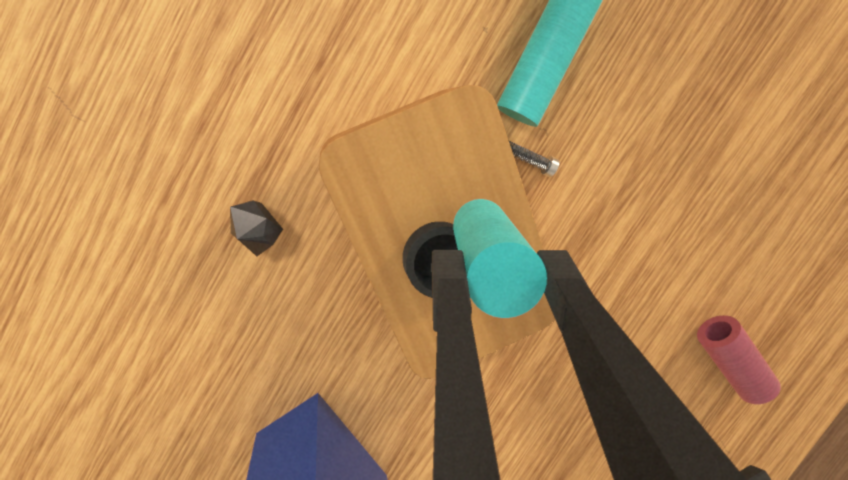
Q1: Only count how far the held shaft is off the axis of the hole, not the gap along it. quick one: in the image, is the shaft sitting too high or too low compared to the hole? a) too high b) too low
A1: a

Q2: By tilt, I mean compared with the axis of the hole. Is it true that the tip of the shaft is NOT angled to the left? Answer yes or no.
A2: yes

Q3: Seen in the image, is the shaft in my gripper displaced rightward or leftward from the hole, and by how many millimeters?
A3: Rightward, 13.2 mm

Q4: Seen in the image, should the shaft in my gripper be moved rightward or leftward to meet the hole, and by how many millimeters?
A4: Leftward, 13.2 mm

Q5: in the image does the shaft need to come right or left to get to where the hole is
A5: left
